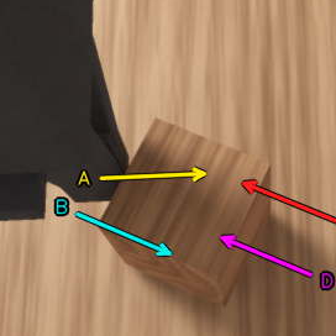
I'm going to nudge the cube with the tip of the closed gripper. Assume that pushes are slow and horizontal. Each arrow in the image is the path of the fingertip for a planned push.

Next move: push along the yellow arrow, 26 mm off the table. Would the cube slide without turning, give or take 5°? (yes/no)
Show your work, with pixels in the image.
The push goes from (101, 178) to (204, 173).
In the image, it goes mostly right.
The center of mass is at (192, 218).
The push's line passes above the center of mass.
Pushing right, above the center of mass, turns it clockwise.
Answer: no
